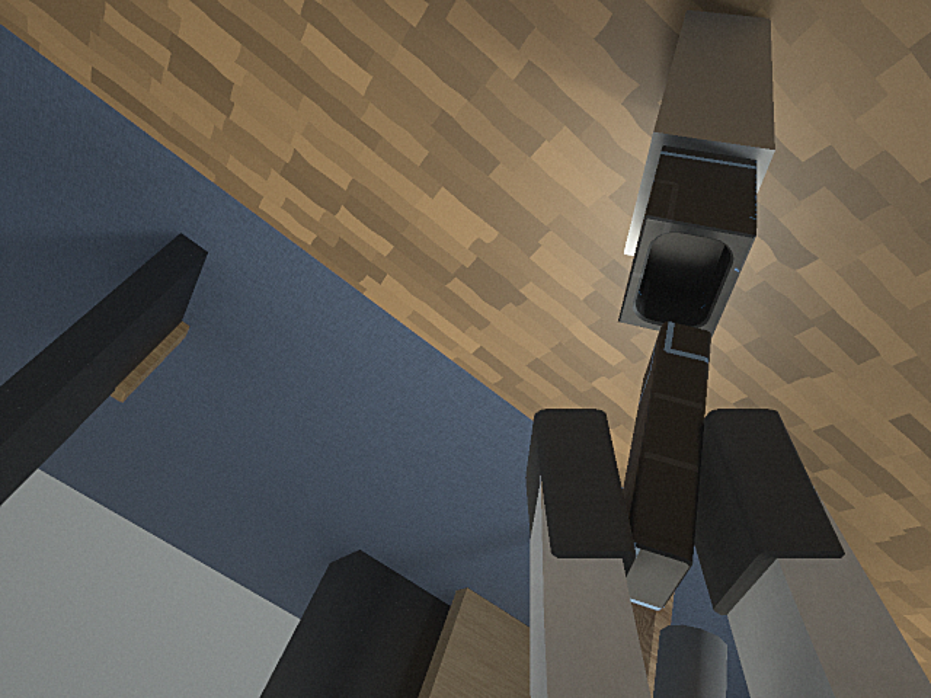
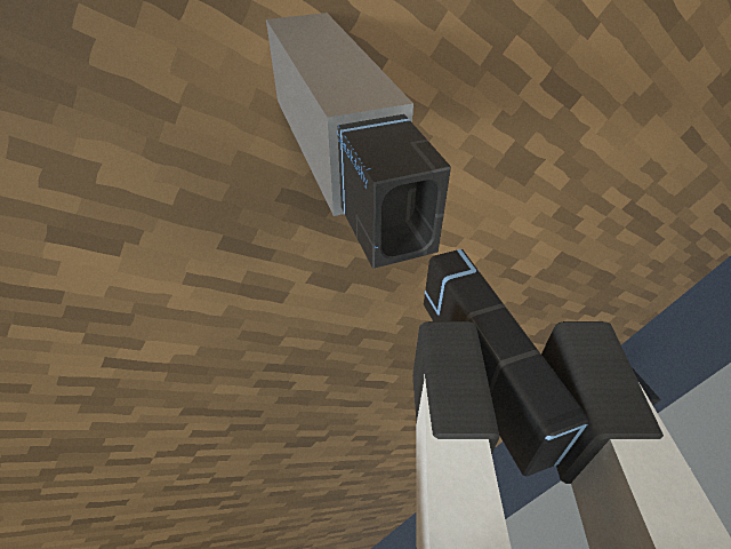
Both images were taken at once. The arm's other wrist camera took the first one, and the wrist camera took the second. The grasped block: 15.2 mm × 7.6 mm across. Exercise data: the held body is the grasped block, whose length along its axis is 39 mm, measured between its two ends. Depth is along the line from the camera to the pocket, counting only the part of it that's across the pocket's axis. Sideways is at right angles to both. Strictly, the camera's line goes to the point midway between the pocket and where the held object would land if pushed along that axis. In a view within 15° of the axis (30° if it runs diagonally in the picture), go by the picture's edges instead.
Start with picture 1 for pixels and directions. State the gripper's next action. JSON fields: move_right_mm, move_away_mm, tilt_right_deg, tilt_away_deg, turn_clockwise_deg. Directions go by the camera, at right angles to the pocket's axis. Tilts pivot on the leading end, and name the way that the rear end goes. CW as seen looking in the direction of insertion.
{"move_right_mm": -1.0, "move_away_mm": -0.2, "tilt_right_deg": 0, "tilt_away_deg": 0, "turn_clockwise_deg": 0}
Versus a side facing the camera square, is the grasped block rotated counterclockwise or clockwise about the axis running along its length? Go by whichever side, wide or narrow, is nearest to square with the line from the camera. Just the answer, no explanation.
clockwise
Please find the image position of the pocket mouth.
[679, 284]
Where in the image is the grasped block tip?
[675, 357]
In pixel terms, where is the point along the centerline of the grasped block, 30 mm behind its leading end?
[653, 515]
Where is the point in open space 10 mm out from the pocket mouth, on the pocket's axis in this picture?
[674, 319]
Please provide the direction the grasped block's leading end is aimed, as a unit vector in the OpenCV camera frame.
[0.33, -0.68, 0.65]
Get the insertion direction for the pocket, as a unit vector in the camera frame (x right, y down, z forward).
[0.33, -0.68, 0.65]
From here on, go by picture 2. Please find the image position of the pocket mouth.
[409, 221]
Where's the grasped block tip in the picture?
[442, 277]
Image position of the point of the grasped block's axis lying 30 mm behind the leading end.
[522, 400]
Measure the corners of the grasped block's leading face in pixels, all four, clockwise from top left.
[428, 255], [463, 246], [453, 297], [422, 306]
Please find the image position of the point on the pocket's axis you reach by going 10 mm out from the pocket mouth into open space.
[427, 248]
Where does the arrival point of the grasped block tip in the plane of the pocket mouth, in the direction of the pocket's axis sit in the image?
[405, 222]
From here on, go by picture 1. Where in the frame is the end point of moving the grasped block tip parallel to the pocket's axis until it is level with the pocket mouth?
[685, 285]
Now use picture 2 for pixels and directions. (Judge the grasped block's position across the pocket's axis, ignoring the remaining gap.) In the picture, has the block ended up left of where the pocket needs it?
Yes
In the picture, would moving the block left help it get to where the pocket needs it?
No
